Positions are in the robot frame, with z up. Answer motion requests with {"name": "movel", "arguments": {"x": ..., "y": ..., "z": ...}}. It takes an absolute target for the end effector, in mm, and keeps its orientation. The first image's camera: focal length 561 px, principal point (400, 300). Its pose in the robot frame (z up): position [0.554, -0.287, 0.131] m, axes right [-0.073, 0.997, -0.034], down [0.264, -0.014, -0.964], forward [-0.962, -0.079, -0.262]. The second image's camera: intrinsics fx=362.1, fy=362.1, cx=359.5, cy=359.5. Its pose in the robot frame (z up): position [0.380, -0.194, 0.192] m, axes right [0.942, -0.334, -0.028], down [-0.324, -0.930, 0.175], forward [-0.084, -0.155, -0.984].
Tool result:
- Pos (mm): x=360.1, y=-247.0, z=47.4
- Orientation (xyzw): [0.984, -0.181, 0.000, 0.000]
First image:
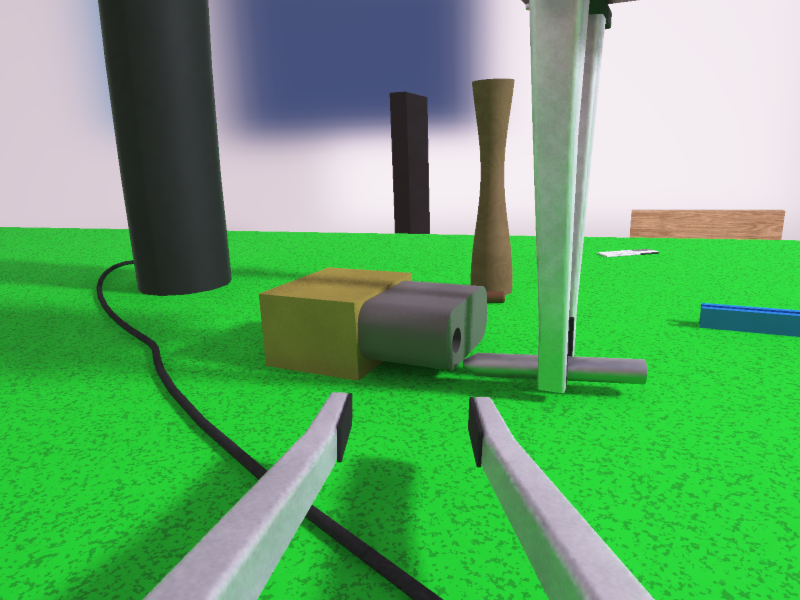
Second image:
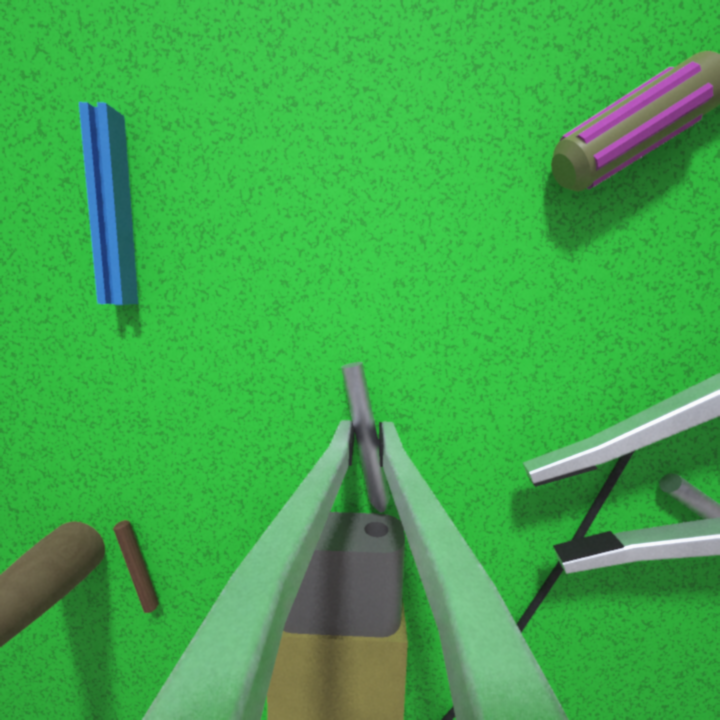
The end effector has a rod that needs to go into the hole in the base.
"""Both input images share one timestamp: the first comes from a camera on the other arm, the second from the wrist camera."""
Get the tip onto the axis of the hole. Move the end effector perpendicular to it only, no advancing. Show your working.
Now at x=360.1, y=-247.0, z=47.4
Move by x=-2.2, y=0.9, z=8.1
x: 360.1 - 2.2 = 357.9
y: -247.0 + 0.9 = -246.1
z: 47.4 + 8.1 = 55.5
So: {"name": "movel", "arguments": {"x": 357.9, "y": -246.1, "z": 55.5}}
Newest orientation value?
[0.984, -0.181, 0.000, 0.000]
